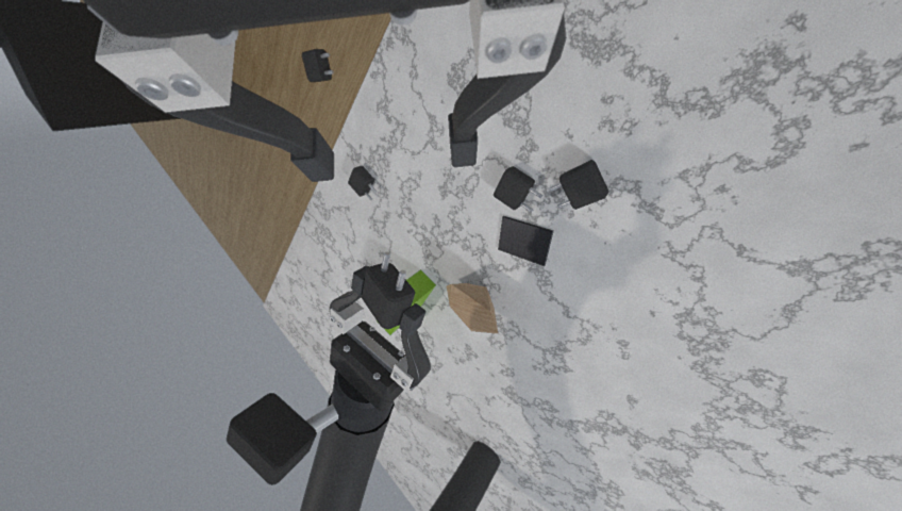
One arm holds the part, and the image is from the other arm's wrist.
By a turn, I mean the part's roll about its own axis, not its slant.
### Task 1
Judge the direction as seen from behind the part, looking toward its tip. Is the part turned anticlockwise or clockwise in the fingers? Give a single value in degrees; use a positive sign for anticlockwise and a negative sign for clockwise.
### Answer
+15
